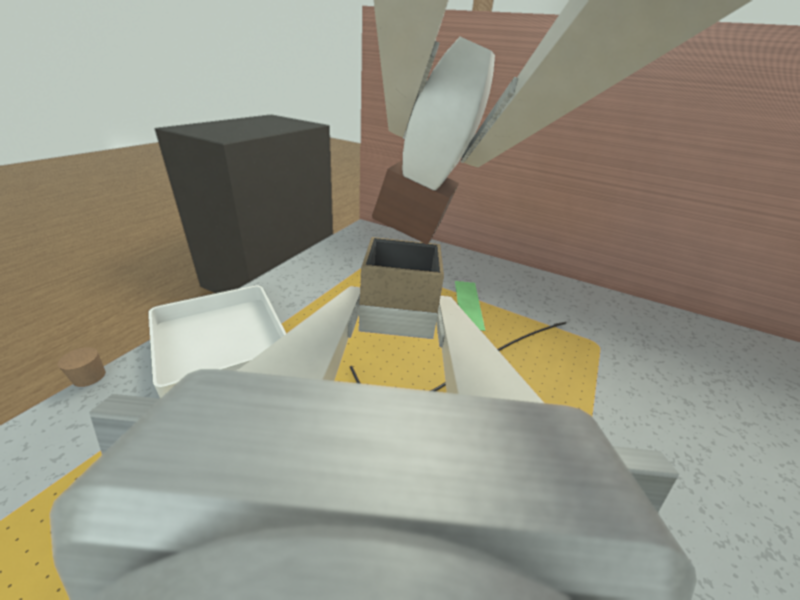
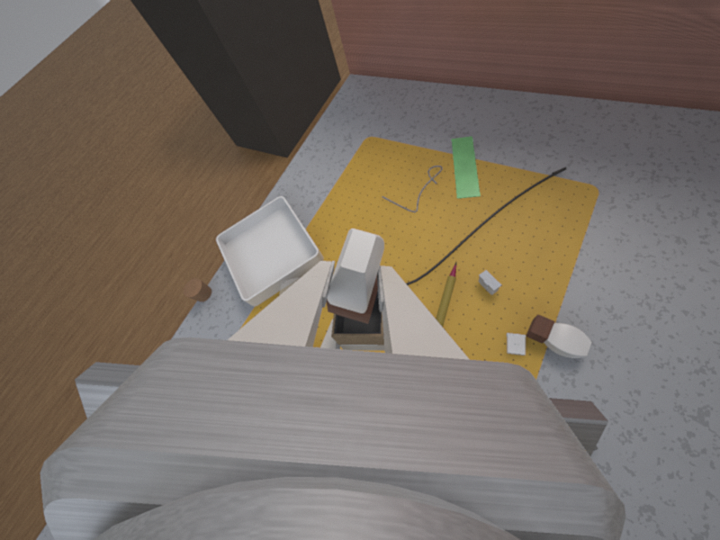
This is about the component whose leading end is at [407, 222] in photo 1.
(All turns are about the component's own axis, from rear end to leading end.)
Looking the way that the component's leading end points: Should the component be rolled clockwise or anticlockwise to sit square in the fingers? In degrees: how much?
12° anticlockwise
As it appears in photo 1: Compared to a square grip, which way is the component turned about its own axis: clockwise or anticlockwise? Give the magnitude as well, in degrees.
12° clockwise
